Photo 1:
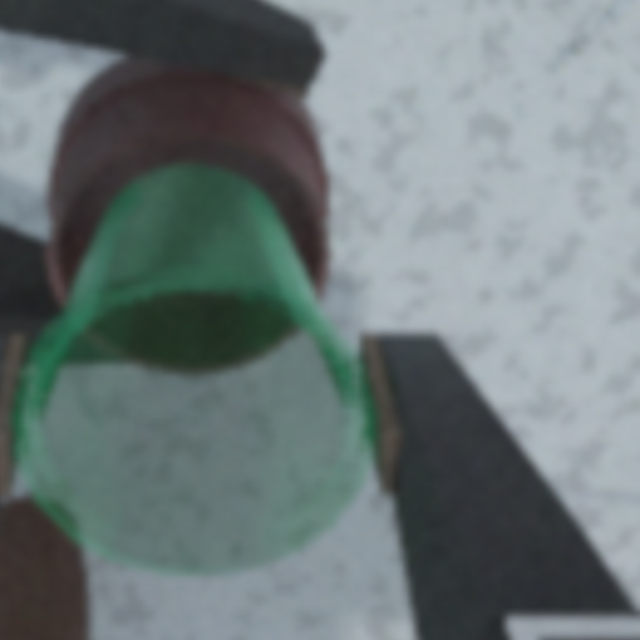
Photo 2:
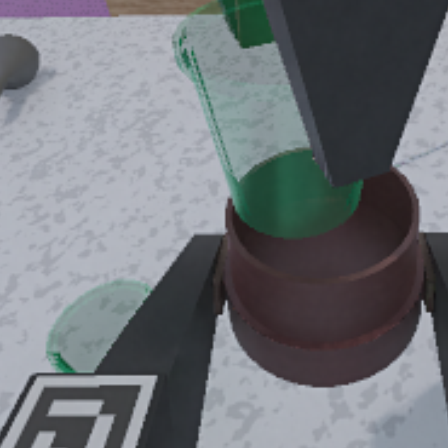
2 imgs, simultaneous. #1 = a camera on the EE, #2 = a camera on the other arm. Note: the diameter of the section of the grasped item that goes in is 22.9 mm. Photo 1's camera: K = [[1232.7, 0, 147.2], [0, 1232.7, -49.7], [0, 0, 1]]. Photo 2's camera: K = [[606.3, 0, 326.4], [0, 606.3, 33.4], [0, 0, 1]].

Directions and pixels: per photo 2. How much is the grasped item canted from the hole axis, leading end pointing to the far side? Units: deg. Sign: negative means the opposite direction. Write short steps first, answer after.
If it were straight, the grasped item would be seen about 49° from end-on
It's seen about 49° from end-on
Its back end leans 49 - 49 = 0°
Final answer: 0
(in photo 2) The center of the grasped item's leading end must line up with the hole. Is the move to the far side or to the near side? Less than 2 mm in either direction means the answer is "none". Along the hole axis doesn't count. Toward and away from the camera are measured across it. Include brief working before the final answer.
Photo 2: leading end at [296, 190], hole at [322, 204]
Photo 1: leading end at [191, 247], hole at [189, 258]
Let g be the gap along the axis, d the offset away from photo 2's camera, and s the offset to the right in photo 2
s ≈ -4.6 mm
In photo 2 it looks 2.6 mm out along the axis: 0.74 g + 0.68 d + 0.02 s = 2.6
In photo 1 it looks 0.3 mm across the axis (right is positive): 0.94 d - 0.34 s = 0.3
Solving: g = 4.9 mm, d = -1.3 mm
Final answer: none
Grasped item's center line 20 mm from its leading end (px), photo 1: [192, 351]
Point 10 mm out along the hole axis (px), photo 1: [189, 305]
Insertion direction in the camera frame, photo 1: [0.02, -0.33, 0.94]
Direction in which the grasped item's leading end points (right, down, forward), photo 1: [0.03, -0.33, 0.94]
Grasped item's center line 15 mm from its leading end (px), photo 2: [293, 122]
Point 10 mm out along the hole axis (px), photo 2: [321, 162]
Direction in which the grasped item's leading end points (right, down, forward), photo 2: [0.02, 0.89, 0.45]
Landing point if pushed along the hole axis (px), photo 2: [298, 211]
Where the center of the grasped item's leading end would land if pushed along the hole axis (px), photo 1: [190, 225]
